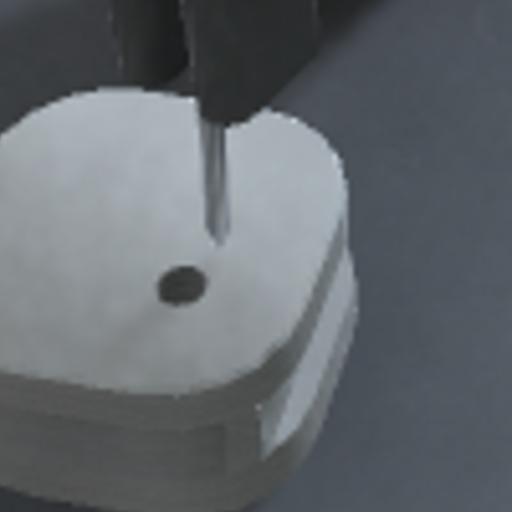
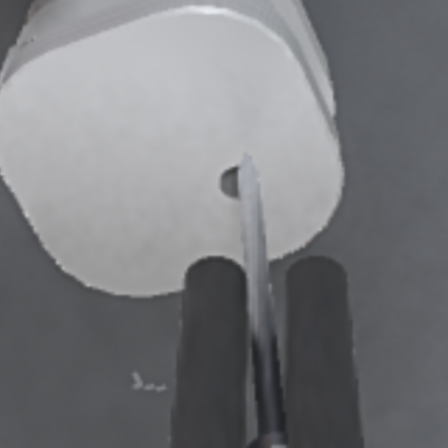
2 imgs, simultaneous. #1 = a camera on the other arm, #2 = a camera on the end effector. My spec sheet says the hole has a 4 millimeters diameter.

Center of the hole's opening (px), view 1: (181, 285)
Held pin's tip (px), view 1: (220, 250)
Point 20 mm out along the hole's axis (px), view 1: (153, 102)
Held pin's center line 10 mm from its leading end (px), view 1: (214, 164)
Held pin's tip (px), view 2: (246, 152)
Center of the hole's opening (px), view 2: (239, 182)
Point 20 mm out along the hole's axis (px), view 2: (238, 357)
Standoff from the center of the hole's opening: 0.7 mm
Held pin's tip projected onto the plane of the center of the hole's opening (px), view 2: (246, 148)
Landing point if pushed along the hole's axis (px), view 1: (221, 256)

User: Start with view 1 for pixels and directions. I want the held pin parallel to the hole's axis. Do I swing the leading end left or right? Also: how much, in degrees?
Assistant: Right, 2°

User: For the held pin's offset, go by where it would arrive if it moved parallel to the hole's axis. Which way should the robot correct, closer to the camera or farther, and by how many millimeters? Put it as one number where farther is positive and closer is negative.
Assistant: -2.3 mm

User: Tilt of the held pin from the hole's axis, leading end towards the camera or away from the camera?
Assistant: Away

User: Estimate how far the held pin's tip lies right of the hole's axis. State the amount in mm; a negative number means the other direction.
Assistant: 3.3
